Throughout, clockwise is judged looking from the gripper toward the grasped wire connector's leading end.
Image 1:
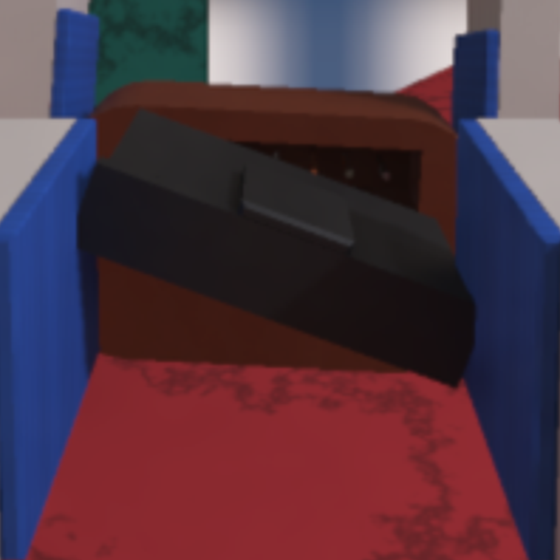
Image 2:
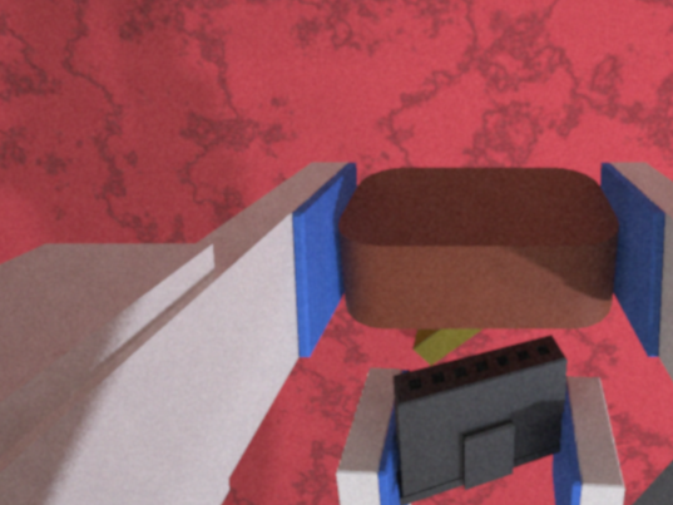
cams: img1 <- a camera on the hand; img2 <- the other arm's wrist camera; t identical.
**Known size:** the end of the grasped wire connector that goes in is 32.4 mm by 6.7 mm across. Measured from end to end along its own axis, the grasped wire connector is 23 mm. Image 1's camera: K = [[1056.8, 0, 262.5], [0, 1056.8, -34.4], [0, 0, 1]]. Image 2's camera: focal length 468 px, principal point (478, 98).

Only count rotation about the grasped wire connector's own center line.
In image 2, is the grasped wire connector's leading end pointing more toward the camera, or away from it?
toward

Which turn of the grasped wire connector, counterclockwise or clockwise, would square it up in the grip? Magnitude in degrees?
counterclockwise, 21°

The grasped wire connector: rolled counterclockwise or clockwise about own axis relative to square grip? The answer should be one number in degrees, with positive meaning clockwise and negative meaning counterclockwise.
21
